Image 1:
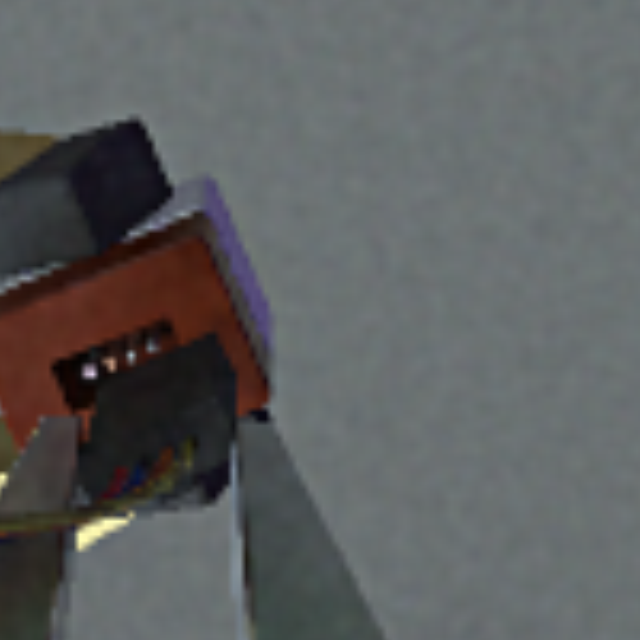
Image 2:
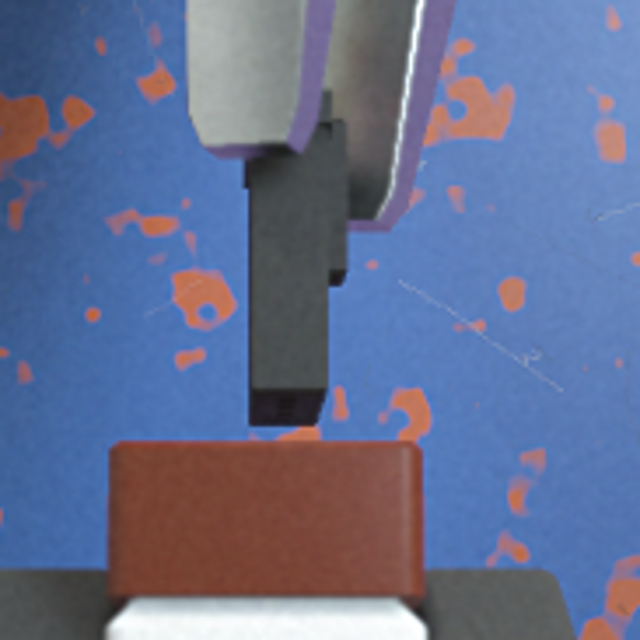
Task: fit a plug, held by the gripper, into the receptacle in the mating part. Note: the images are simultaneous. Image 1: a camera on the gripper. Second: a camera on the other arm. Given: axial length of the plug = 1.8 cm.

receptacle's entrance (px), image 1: (119, 365)
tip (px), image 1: (169, 377)
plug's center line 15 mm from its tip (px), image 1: (158, 442)
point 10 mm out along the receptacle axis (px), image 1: (110, 405)
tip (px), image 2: (286, 411)
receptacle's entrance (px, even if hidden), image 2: (265, 475)
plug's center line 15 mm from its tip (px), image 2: (285, 172)
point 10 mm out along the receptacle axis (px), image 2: (265, 307)
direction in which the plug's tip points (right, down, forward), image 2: [0.00, 1.00, -0.09]
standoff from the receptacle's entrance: 4.7 mm
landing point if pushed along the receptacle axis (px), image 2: (286, 487)
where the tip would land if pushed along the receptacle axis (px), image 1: (171, 359)
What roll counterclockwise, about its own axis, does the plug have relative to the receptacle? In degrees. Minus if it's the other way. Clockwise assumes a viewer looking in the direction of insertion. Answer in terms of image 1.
2
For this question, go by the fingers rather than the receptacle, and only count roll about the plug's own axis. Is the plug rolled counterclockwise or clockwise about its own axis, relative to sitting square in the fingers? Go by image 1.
counterclockwise
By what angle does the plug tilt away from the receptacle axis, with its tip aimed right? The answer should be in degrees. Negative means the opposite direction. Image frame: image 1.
0
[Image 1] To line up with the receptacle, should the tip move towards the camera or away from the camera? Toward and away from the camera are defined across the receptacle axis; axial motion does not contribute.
away
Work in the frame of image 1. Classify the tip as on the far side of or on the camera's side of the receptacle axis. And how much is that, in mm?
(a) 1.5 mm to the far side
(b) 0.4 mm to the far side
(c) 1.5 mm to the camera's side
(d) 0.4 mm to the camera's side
c
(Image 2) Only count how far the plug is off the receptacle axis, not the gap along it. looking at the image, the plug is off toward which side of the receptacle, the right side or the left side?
the right side
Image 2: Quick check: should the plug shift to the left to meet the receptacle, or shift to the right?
It should shift to the left.
